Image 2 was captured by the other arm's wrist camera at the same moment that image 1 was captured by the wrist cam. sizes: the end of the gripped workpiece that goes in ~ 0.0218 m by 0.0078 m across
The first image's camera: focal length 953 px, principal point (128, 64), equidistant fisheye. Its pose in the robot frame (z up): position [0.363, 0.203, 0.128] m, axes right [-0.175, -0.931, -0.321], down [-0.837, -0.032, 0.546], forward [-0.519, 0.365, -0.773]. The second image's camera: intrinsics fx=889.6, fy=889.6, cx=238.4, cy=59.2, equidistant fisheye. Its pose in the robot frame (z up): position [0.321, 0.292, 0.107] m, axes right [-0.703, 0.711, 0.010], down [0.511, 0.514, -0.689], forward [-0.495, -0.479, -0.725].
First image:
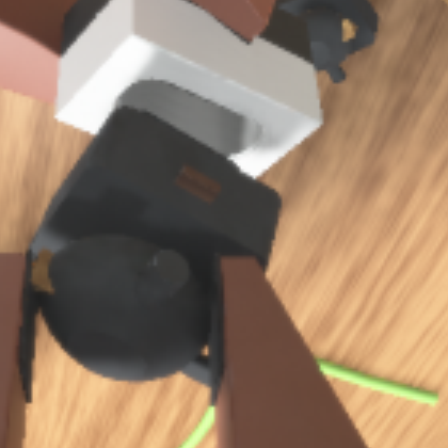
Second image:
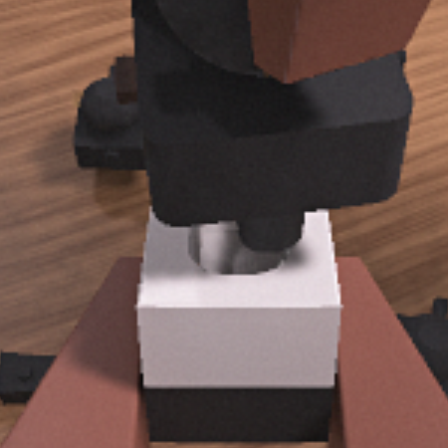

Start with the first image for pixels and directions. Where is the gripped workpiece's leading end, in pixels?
(181, 151)

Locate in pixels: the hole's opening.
(190, 122)

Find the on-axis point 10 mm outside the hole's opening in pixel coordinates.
(192, 173)

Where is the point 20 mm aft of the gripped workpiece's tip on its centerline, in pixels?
(149, 239)

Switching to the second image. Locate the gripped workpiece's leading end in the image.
(260, 184)

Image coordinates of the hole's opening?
(238, 210)

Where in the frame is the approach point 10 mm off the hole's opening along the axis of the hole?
(238, 142)

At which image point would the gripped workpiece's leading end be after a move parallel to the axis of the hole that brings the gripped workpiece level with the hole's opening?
(260, 210)

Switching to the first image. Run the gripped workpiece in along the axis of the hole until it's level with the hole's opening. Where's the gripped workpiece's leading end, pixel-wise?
(180, 131)

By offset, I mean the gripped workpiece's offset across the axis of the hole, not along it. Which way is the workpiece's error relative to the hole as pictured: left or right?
Left

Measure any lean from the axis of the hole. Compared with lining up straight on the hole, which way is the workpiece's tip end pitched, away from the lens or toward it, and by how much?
Away from the lens, 12°

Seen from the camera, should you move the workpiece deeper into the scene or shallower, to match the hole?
Shallower

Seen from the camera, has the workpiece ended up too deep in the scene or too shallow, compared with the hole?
Too deep

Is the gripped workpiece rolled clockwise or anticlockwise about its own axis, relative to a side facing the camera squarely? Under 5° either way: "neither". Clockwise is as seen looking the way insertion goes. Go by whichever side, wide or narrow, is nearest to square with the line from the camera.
Clockwise

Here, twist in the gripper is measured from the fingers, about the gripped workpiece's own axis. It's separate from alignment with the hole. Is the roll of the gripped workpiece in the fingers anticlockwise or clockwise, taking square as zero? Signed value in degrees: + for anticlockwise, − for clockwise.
-26

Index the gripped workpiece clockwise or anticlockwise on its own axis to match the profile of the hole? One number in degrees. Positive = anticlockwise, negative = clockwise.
-7

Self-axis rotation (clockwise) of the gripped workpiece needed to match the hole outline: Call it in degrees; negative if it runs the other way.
7

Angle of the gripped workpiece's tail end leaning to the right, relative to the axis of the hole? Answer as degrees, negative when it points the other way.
-14

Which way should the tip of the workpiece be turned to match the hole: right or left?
Left
